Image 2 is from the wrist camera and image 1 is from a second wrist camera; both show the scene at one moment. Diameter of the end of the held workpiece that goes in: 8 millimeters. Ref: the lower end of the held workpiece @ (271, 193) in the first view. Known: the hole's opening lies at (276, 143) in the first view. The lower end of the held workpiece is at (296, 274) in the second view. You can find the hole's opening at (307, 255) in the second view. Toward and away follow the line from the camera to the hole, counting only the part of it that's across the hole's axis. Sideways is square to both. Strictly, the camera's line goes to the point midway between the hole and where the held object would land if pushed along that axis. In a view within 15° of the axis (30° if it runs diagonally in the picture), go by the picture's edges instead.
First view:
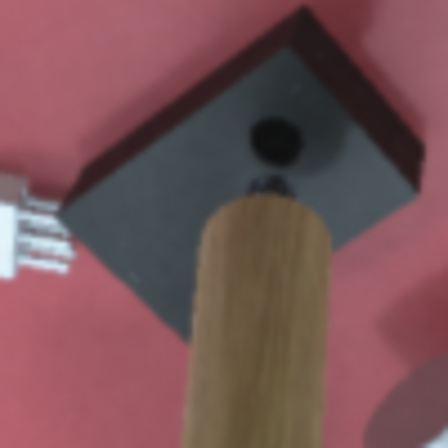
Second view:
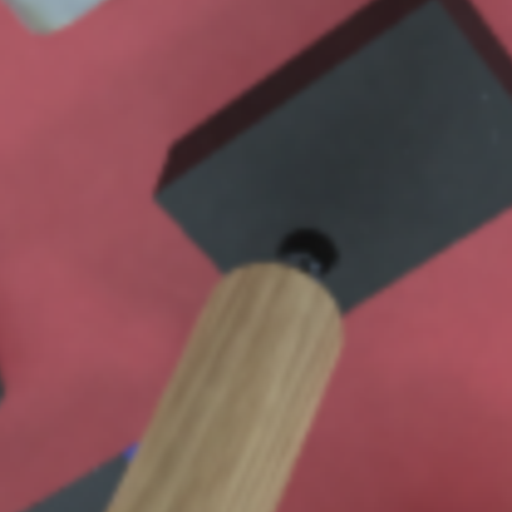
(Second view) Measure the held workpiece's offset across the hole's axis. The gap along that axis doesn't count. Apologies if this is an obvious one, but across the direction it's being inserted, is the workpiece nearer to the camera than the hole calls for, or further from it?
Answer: nearer
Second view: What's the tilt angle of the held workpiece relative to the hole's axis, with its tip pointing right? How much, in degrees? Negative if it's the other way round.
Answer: +7
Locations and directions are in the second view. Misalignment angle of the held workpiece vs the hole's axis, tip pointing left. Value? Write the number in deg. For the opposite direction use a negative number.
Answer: -7
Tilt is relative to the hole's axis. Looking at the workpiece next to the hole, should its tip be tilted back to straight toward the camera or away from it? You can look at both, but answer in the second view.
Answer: Its tip should be tilted back toward the camera.
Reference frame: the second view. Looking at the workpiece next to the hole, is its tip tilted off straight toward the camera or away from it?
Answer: Its tip is tilted off away from the camera.
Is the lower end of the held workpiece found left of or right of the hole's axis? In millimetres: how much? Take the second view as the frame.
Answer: Left, 1 mm
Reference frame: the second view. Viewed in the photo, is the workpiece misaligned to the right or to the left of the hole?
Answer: Left
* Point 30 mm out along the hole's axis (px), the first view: (246, 228)
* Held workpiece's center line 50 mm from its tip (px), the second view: (219, 449)
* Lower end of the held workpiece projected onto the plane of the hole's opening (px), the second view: (302, 237)
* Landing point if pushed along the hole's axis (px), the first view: (282, 160)
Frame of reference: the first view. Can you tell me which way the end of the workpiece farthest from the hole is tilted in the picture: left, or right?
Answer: Right
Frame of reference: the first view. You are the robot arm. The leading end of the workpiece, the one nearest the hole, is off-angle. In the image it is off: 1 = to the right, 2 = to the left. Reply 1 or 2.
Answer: 2
